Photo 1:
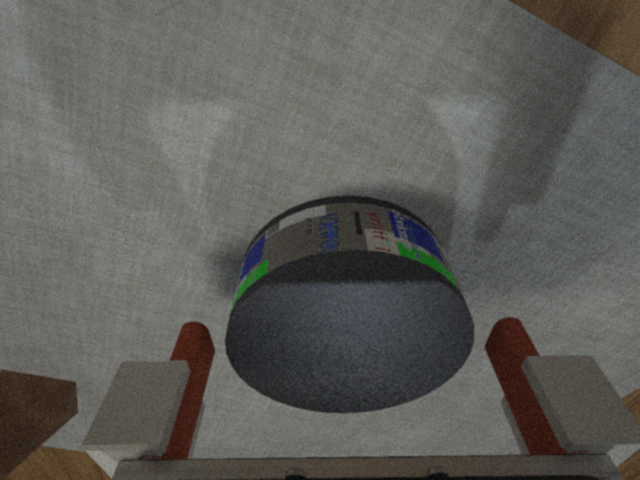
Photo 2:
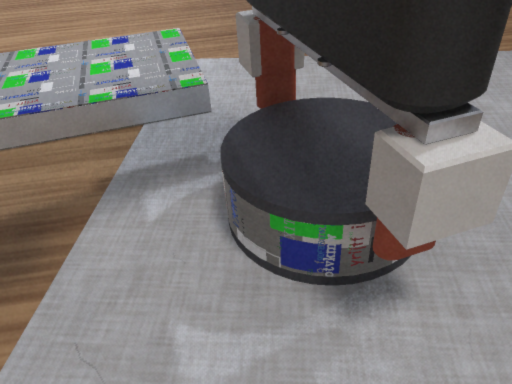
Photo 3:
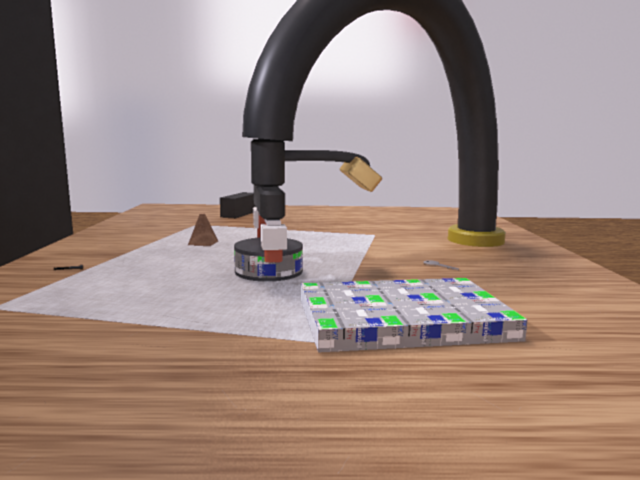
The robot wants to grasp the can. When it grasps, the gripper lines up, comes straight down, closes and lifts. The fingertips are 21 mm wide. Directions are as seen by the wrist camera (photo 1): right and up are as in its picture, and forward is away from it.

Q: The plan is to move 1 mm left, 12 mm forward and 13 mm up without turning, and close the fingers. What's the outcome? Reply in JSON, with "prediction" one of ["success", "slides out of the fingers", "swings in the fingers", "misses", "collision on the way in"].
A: {"prediction": "success"}

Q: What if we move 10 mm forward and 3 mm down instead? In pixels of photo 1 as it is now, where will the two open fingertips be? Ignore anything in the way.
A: (220, 339) and (476, 335)

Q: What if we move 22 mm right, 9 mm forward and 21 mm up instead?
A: (276, 278) and (535, 274)

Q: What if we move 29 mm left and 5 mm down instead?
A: (133, 351) and (408, 348)

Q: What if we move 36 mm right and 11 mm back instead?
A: (311, 347) and (613, 343)
